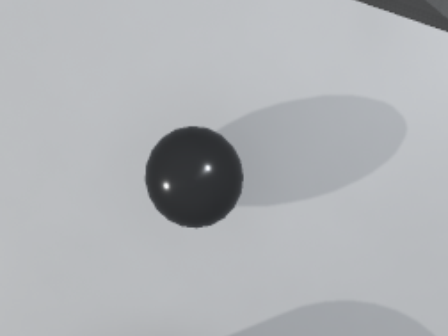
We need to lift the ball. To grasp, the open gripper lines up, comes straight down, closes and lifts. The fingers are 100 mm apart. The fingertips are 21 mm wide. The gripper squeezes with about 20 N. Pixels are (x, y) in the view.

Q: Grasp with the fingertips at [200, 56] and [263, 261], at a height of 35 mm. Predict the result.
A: It slips out of the fingers as they lift.
